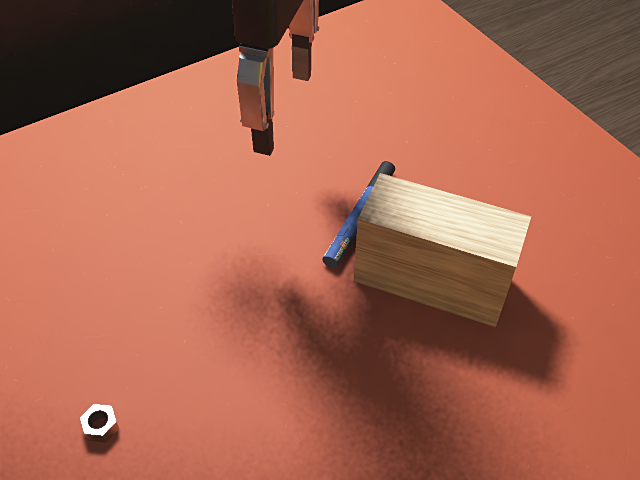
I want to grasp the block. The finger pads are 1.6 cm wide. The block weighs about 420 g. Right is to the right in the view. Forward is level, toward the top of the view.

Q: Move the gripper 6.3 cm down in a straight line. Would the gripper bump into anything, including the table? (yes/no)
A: no
